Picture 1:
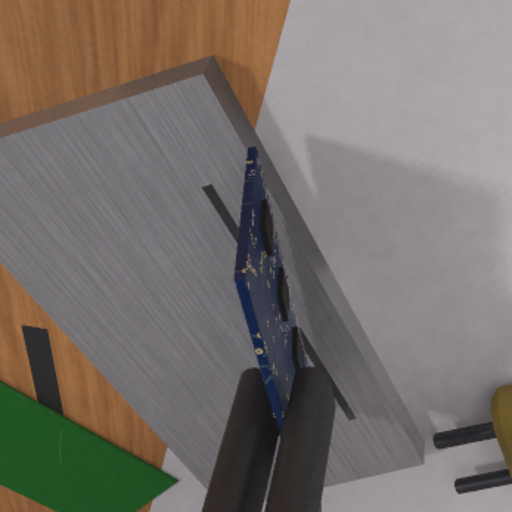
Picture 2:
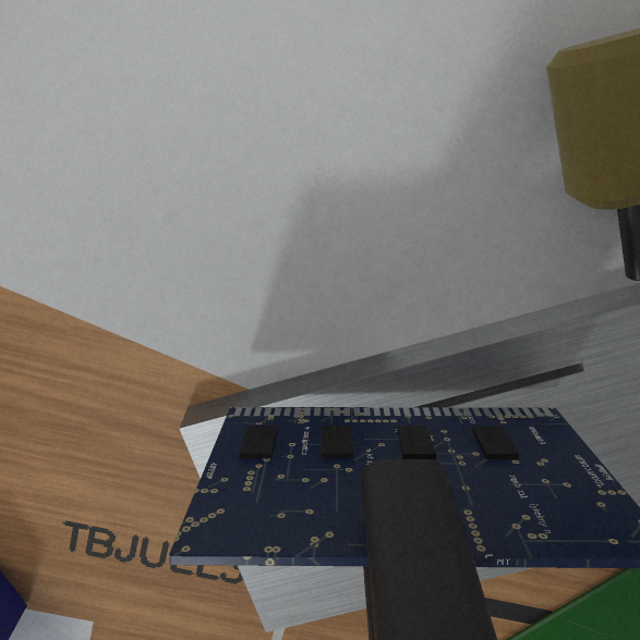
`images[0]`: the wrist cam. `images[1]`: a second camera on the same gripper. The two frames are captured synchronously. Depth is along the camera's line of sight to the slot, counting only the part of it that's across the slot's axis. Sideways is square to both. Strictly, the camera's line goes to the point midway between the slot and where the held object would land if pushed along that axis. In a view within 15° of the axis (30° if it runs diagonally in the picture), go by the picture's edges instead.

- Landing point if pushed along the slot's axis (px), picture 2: [389, 400]
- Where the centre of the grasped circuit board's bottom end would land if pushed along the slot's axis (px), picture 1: [291, 288]
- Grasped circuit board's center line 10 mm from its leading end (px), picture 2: [396, 434]
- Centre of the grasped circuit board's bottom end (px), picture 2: [391, 410]
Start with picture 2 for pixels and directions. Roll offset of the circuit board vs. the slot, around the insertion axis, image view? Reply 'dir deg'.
cw 16
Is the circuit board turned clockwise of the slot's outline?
Yes.
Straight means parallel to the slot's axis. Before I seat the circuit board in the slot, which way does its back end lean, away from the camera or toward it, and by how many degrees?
Toward the camera, by 8 degrees.
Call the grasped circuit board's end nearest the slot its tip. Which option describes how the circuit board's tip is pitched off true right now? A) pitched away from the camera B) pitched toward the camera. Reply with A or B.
A
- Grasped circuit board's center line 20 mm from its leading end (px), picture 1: [287, 357]
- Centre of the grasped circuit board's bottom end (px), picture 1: [288, 298]
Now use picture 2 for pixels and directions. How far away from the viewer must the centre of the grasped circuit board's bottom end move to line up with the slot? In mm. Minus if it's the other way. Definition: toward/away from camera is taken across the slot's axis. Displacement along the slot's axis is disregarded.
+4
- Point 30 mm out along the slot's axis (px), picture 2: [460, 515]
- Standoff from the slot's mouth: 4 mm
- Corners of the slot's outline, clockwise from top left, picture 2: [279, 442], [578, 363], [580, 372], [282, 450]
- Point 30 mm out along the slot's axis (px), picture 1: [267, 413]
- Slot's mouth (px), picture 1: [289, 318]
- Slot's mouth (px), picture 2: [427, 408]
